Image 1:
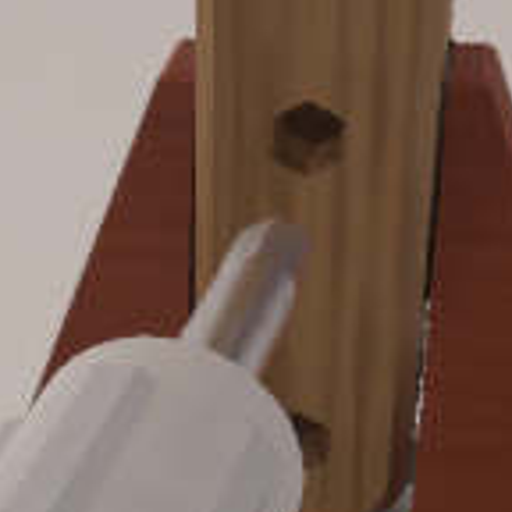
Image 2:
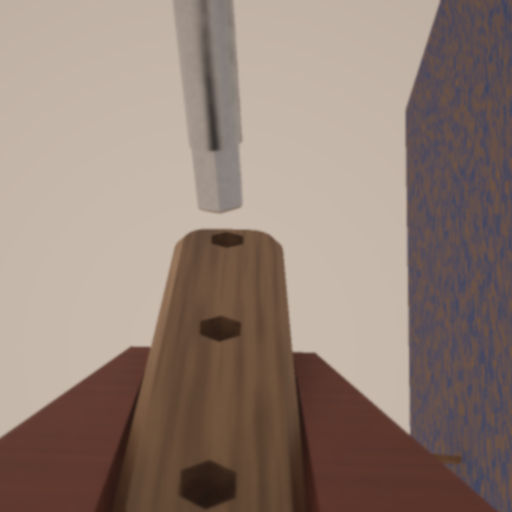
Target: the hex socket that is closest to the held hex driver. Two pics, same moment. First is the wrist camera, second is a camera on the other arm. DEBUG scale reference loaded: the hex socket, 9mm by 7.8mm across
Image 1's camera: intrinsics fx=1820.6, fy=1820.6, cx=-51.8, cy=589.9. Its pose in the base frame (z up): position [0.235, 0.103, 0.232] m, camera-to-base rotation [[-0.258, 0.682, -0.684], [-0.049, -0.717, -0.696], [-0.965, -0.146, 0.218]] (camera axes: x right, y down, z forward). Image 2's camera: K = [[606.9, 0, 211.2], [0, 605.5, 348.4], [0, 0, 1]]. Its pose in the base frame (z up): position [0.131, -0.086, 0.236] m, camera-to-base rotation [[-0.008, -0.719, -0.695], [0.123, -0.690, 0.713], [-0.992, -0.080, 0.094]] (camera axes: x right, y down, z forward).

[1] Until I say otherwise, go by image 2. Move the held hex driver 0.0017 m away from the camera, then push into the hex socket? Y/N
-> No. Swing the held hex driver's back end 6° right, pivoting on its tip. Then make that move, and slide it straight in.
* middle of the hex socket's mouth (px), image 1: (307, 139)
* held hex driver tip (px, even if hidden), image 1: (277, 251)
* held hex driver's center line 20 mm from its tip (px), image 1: (227, 343)
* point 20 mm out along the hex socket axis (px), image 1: (284, 213)
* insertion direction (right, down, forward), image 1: [0.27, -0.57, 0.78]
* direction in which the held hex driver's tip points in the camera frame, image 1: [0.36, -0.56, 0.75]
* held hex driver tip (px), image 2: (221, 204)
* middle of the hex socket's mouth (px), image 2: (220, 328)
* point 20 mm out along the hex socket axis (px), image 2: (221, 229)
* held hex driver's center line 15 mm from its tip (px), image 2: (212, 108)
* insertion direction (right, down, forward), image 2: [0.00, 0.81, 0.58]
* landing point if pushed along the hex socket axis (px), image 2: (219, 333)
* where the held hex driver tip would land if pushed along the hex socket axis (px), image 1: (306, 154)

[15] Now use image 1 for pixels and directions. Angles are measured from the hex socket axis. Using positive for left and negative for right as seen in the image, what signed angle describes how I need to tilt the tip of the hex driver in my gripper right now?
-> 5°

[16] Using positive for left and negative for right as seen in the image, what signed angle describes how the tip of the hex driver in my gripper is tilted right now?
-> -5°
